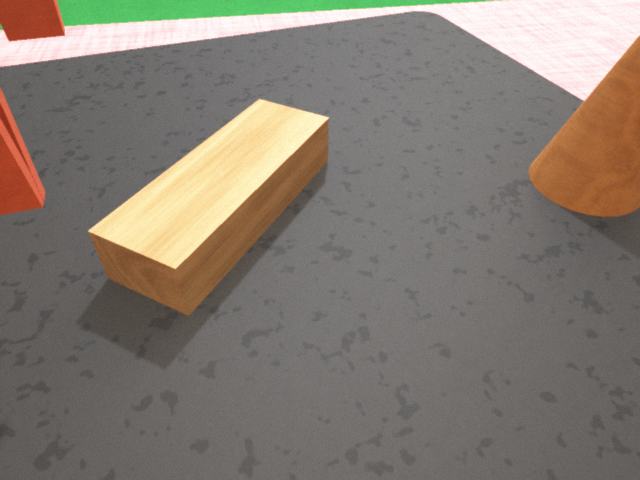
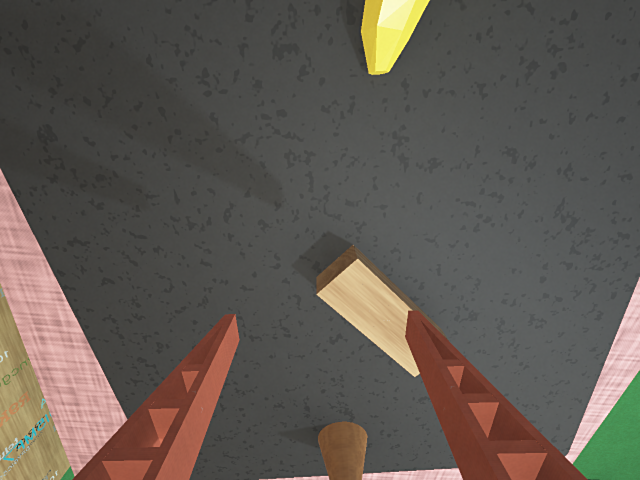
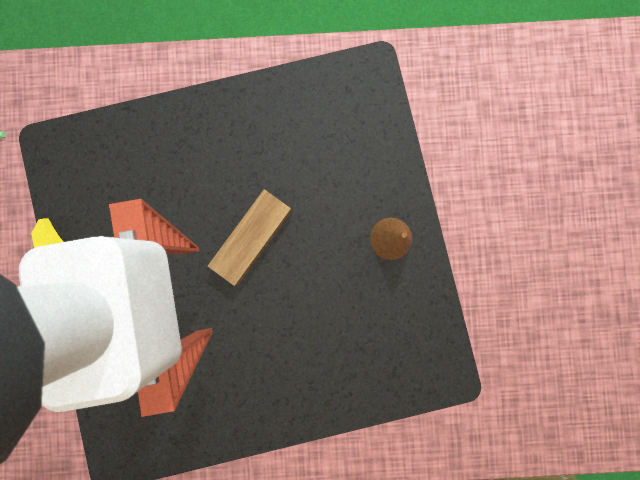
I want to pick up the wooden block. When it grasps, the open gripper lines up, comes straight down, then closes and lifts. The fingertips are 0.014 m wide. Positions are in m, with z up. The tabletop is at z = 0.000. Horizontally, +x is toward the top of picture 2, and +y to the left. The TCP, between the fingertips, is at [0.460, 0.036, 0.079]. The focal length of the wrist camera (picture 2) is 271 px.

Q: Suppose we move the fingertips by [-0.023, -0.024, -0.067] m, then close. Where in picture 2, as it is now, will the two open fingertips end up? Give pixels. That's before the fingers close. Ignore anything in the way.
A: [302, 288] and [407, 286]

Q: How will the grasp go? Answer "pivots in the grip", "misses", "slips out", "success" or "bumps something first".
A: success
